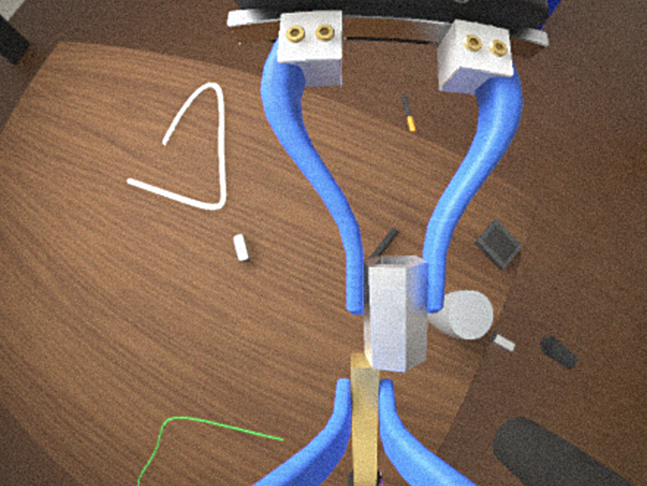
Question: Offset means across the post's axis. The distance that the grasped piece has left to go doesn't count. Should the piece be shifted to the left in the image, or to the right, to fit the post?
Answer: It should be shifted to the left.
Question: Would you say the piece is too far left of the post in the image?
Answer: No
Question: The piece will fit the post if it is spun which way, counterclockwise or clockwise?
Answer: counterclockwise
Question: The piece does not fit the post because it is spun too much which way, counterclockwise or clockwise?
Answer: clockwise
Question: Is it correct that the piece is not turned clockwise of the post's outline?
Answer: No
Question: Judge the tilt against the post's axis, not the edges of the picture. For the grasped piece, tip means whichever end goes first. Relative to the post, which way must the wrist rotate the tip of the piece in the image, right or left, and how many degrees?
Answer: Left, 2 degrees
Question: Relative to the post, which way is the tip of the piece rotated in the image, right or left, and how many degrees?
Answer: Right, 2 degrees
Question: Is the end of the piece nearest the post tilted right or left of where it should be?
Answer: right
